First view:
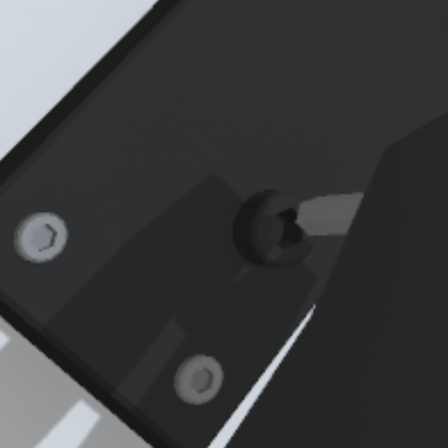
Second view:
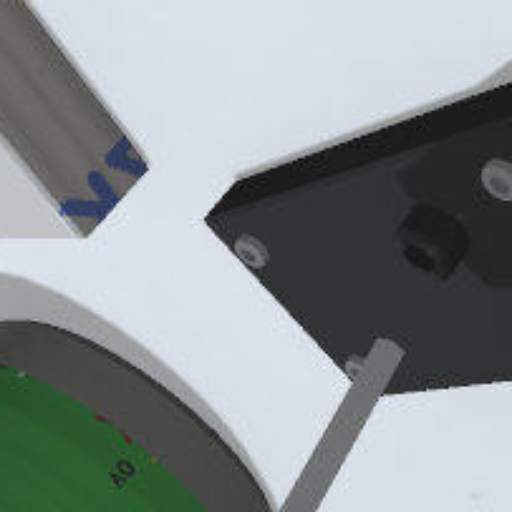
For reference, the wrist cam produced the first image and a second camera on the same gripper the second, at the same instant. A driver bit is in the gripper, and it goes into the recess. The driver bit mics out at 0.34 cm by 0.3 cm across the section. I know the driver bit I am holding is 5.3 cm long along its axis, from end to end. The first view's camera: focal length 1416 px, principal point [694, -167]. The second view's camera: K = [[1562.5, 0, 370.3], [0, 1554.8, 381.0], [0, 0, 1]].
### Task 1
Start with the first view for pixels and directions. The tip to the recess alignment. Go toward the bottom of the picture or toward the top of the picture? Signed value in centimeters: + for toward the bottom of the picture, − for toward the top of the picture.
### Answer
+0.1
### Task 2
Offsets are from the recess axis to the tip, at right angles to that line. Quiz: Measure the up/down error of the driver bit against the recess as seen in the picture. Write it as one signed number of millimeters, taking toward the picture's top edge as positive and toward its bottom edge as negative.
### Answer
+1 mm
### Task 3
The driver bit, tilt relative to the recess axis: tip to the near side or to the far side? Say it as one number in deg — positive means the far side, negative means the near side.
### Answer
+6.1
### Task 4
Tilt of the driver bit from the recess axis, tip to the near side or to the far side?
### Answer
Far side
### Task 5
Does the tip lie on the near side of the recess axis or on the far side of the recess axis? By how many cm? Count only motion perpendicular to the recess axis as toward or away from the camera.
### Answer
0.3 cm to the near side
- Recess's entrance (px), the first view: [287, 228]
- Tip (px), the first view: [312, 216]
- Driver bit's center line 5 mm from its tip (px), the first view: [335, 214]
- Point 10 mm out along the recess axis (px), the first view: [340, 230]
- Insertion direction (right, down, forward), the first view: [-0.69, 0.18, 0.71]
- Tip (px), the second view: [390, 347]
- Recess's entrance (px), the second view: [418, 258]
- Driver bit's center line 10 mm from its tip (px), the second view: [344, 428]
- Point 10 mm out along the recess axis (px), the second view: [365, 329]
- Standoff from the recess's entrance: 1.0 cm
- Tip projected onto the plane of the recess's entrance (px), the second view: [441, 278]
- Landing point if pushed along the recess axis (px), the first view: [262, 214]
